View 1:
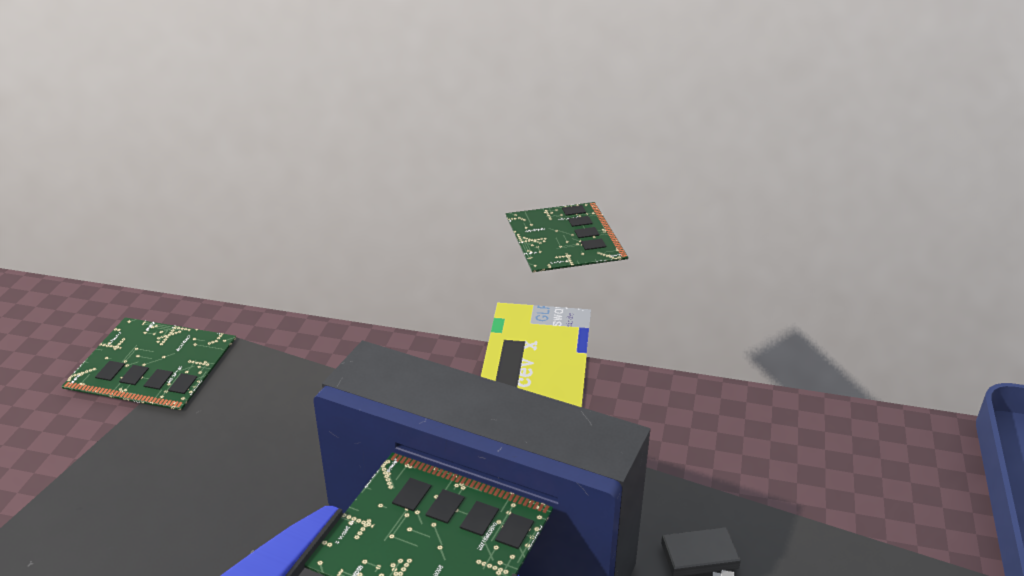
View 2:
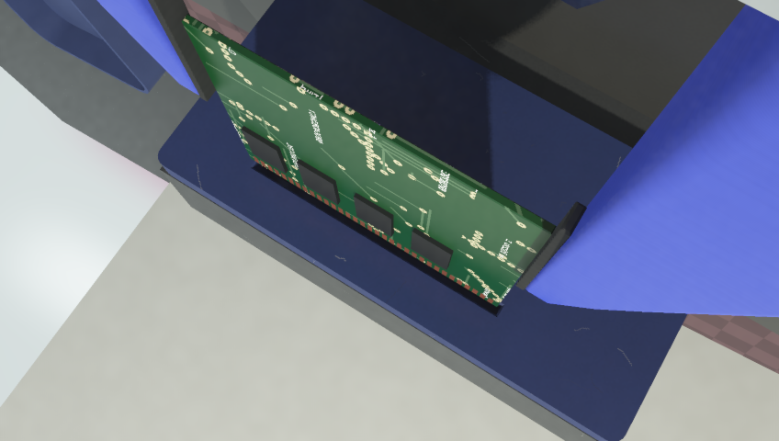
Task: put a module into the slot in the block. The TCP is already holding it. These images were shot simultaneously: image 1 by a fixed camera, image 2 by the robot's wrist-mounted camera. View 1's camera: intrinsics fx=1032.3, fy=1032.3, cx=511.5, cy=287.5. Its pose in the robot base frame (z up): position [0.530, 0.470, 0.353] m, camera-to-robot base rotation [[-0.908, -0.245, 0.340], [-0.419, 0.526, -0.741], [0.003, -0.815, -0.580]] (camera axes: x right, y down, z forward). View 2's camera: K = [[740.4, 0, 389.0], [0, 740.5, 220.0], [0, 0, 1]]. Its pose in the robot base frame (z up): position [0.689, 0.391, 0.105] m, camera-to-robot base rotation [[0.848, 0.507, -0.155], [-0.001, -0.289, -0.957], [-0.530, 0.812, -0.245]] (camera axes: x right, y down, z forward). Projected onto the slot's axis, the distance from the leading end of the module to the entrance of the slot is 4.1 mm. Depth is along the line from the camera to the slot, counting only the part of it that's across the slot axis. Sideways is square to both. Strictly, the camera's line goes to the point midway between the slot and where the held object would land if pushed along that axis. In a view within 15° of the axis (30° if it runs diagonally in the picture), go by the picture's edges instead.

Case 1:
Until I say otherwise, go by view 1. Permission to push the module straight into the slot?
Yes. It's lined up and straight, so guide it straight in.
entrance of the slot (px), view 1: [474, 472]
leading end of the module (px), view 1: [470, 479]
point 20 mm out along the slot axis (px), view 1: [450, 507]
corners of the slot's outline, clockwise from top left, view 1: [396, 443], [556, 497], [556, 502], [397, 448]
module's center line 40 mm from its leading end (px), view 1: [419, 555]
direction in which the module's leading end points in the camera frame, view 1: [0.42, -0.52, 0.74]
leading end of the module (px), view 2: [371, 227]
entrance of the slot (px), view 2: [373, 234]
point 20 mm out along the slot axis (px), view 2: [371, 208]
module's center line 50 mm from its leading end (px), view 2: [363, 146]
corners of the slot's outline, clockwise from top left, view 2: [259, 159], [500, 304], [495, 313], [253, 167]
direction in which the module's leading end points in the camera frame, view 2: [0.01, 0.29, 0.96]
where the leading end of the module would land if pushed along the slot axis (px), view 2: [372, 232]
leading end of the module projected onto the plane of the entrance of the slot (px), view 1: [475, 472]
